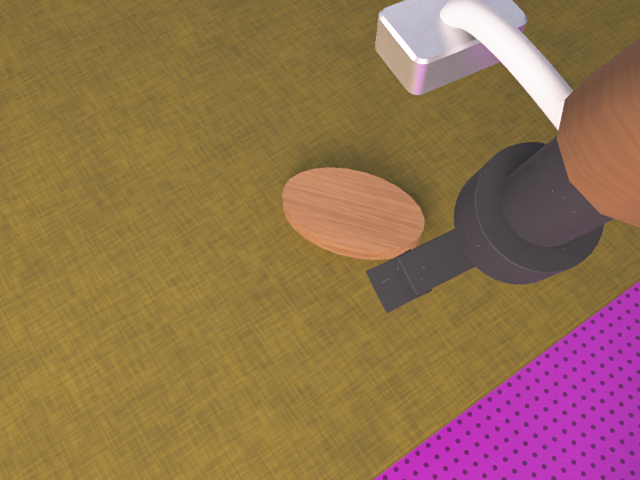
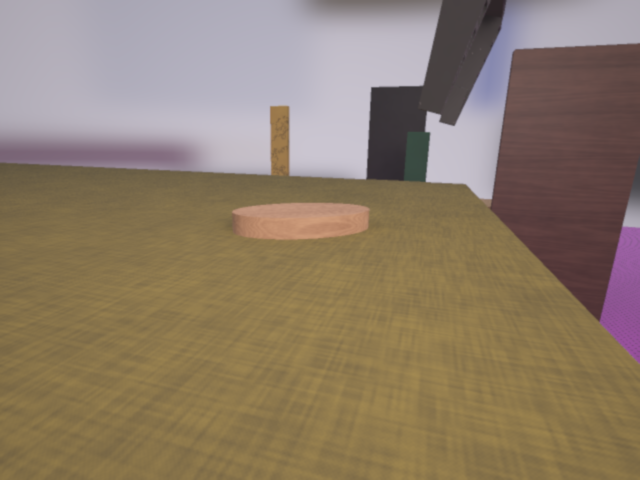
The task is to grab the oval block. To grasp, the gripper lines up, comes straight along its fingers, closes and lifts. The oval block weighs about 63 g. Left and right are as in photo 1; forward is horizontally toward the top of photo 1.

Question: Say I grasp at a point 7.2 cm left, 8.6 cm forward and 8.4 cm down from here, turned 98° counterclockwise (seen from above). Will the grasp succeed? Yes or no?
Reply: No
